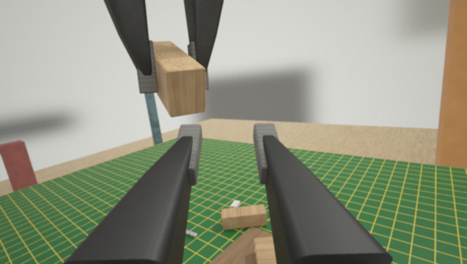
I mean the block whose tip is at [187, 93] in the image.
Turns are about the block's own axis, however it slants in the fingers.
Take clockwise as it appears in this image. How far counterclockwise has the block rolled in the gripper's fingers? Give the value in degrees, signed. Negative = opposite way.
4
